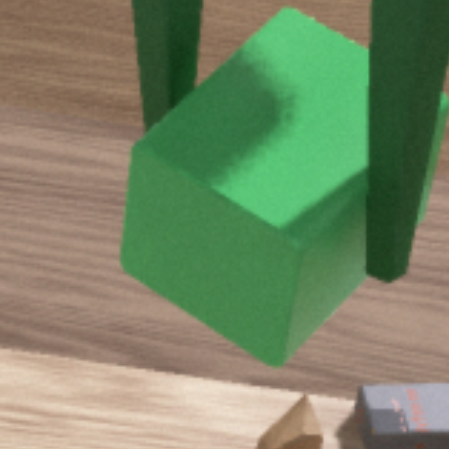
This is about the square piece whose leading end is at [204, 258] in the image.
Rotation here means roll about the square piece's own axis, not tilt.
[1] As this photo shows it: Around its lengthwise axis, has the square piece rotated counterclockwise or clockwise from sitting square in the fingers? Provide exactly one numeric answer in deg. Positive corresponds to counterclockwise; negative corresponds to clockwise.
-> -15
